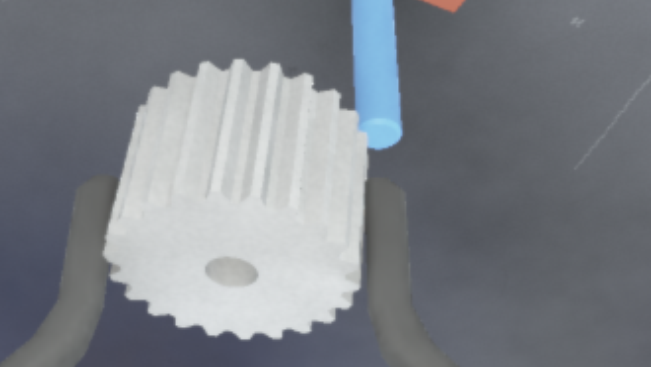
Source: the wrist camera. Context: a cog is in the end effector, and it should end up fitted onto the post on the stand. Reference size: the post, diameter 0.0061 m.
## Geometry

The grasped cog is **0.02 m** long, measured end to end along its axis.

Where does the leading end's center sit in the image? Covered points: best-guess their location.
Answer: (251,144)
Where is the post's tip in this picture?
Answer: (379,136)
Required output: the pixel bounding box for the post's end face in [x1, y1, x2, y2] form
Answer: [360, 123, 397, 148]
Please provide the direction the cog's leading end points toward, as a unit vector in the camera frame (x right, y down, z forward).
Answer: [0.09, -0.77, 0.63]
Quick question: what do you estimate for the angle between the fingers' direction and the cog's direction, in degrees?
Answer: 5°
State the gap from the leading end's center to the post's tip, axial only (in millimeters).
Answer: 2.3 mm
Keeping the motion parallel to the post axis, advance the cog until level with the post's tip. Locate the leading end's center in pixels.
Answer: (252,131)
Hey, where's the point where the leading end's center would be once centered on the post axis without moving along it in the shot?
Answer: (379,149)
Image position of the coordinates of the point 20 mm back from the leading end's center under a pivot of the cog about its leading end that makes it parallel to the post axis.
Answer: (245,270)
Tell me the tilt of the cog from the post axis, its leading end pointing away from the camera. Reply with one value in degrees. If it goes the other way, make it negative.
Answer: 1
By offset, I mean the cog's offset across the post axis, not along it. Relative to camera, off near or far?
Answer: Near
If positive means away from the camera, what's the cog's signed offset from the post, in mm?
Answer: -1.1 mm
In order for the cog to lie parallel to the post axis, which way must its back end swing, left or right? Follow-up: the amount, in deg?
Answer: right, 5°
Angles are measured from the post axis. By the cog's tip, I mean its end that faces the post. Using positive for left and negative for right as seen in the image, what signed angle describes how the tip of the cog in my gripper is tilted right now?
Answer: -5°
